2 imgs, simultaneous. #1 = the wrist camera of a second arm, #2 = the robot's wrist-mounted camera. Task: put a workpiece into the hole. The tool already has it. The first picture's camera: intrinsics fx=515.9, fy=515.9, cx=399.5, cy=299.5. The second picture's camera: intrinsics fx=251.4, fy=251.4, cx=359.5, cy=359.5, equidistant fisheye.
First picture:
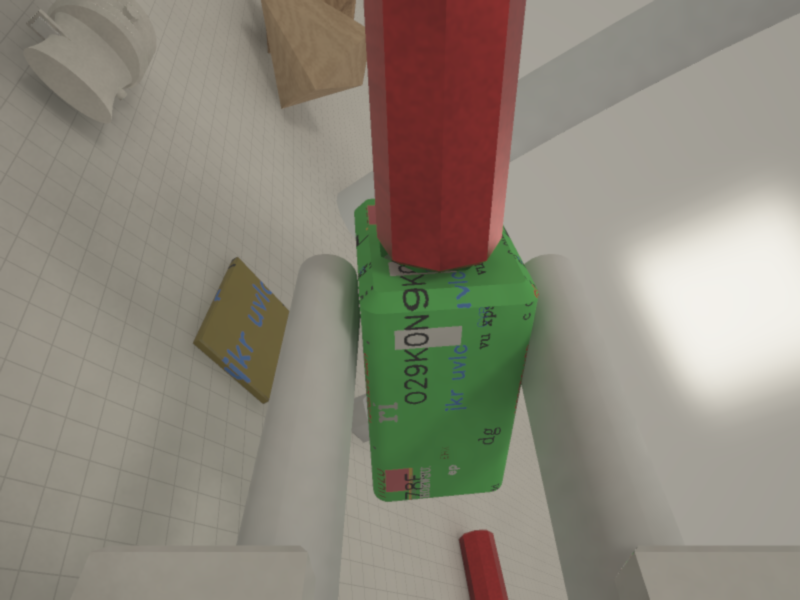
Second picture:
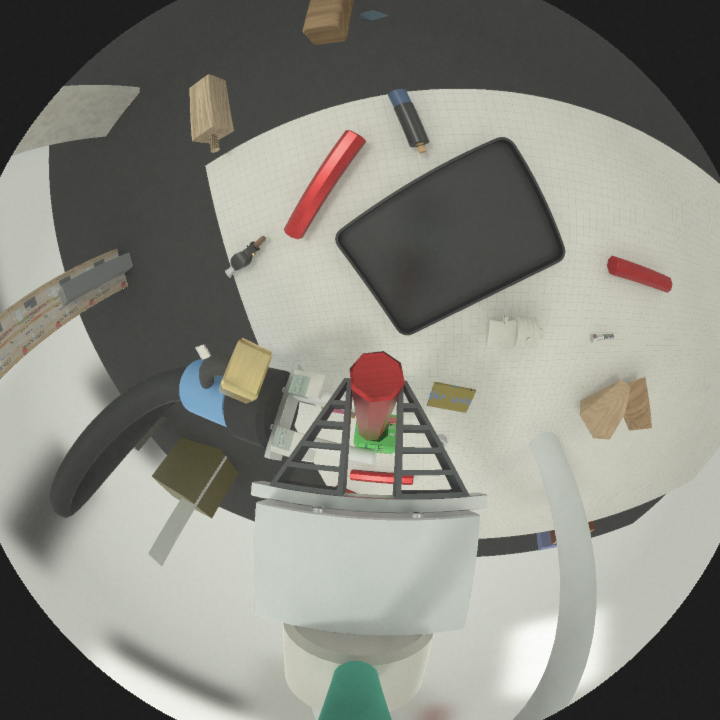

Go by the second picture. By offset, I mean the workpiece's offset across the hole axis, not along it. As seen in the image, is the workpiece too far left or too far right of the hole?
Too far left

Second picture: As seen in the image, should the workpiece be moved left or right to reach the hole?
Right
